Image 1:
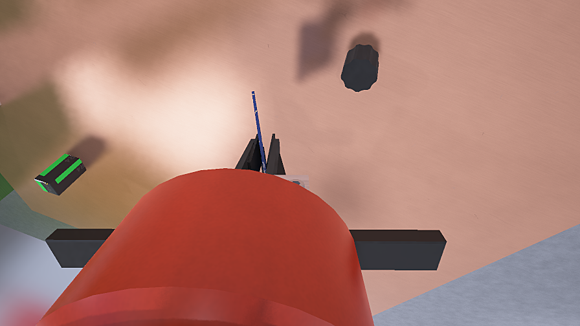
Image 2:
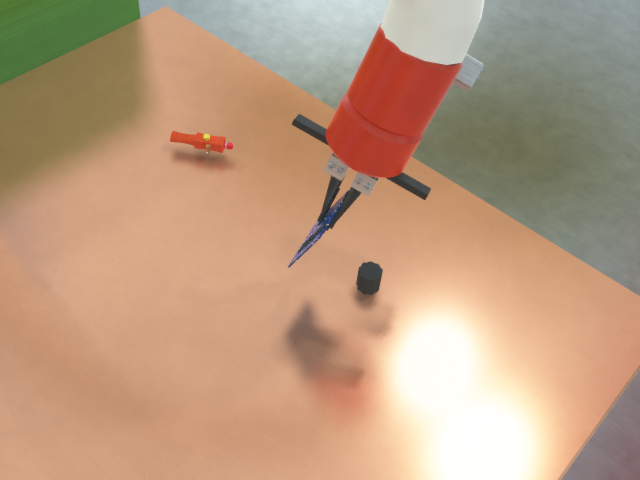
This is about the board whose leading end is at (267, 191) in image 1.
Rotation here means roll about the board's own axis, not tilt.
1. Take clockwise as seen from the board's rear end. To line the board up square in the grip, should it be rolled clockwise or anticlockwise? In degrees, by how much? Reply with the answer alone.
Clockwise, 11°
